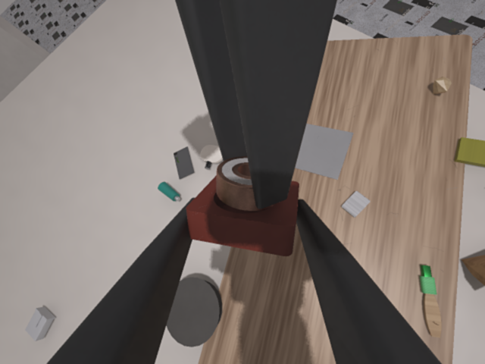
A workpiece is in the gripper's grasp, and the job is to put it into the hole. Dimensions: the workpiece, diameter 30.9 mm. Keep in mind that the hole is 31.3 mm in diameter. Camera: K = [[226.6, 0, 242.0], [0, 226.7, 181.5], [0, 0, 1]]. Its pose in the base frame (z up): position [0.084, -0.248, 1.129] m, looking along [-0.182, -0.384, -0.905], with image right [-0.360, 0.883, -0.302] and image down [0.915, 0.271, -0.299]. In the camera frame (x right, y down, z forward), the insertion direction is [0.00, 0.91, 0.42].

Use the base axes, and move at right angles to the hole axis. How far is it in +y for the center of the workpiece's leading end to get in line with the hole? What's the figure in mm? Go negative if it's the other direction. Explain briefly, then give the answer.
Move right ≈ -1.8 mm, along [-0.34, 0.89, -0.29]
Move away from the camera ≈ 3.2 mm, along [-0.56, -0.44, -0.70]
y: -1.8 × 0.89 + 3.2 × -0.44 = -3.0 mm
Answer: -3.0
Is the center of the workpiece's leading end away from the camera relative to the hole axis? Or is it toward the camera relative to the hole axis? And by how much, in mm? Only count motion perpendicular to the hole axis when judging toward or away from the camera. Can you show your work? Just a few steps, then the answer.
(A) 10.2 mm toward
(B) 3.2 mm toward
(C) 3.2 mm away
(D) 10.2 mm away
Leading end at (248, 190), hole at (244, 196)
Gap along the axis ≈ 4.9 mm
Pushed straight in, it lands at (248, 199)
Its miss has a component of 3.1 px toward the camera
Scale that way ≈ 0.97 px/mm
Offset = 3.1 / 0.97 = 3.2 mm
Answer: B
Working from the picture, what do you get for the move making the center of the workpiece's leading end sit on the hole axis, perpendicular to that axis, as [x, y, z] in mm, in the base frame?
[-1.2, -3.1, -1.7]
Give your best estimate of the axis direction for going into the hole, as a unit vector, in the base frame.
[0.76, 0.08, -0.65]
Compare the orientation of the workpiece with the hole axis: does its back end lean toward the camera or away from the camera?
Toward
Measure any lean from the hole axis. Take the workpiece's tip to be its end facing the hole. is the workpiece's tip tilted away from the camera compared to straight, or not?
yes
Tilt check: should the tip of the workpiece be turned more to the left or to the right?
right
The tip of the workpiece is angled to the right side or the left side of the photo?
It is angled to the left side.
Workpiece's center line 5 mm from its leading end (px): (249, 182)
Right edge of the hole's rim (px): (275, 197)
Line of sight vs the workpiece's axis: 57°
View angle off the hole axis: 62°
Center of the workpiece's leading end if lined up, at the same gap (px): (244, 187)
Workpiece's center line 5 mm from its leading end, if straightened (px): (248, 181)
